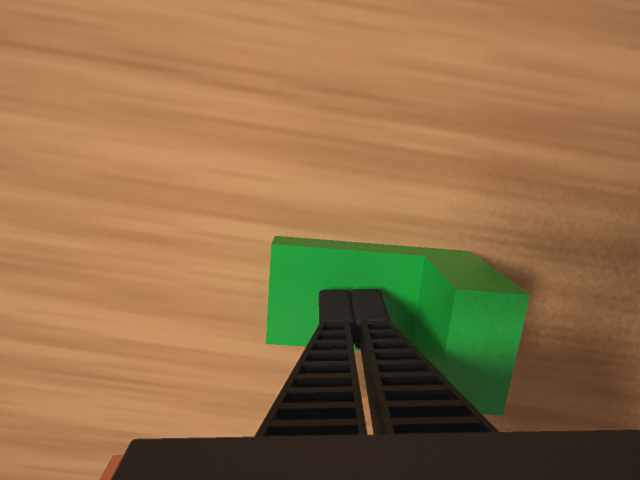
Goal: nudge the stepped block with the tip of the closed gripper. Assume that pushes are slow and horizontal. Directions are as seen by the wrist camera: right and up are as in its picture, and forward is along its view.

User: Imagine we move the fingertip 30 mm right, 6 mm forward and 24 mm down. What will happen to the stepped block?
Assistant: It slides, and turns counterclockwise by about 20° (seen from above).

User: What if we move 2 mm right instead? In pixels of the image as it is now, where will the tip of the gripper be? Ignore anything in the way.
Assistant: (354, 302)
